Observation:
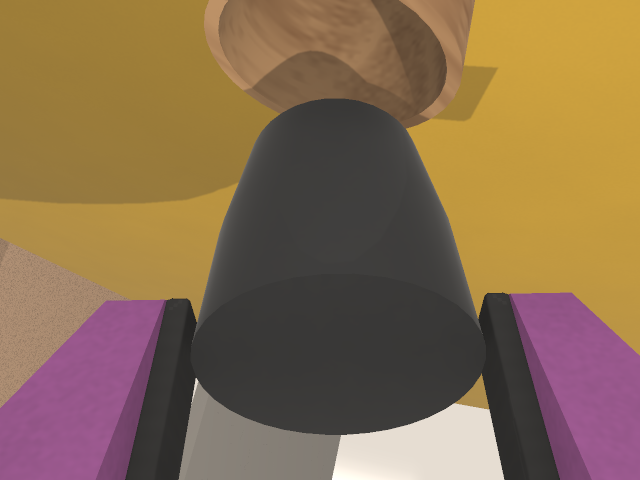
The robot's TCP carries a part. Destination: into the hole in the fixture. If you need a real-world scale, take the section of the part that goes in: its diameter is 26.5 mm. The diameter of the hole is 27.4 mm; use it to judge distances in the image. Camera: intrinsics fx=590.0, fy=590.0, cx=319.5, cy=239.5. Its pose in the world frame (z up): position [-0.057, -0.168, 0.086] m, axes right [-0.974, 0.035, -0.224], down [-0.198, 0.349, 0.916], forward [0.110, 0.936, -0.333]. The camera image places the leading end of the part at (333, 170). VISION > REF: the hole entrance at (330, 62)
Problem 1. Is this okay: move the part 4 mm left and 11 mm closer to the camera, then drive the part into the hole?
Not yet. Tilt the part's back end 9° left and 26° farther from the camera, pivoting on its leading end. Then make that move, and guide it straight in.
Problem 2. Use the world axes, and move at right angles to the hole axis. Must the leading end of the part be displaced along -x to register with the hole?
No
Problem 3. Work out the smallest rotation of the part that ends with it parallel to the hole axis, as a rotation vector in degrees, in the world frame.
[-24, 13, 0]
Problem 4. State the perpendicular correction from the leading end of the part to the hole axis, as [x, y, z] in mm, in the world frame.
[2.1, -11.1, 0.0]
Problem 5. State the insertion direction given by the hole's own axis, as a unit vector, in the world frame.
[0.00, 0.00, -1.00]
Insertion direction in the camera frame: [0.22, -0.92, 0.33]
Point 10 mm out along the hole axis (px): (311, 134)
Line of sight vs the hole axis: 54°
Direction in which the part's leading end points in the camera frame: [0.00, -0.72, 0.69]
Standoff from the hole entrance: 8 mm
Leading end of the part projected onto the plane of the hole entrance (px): (347, 116)
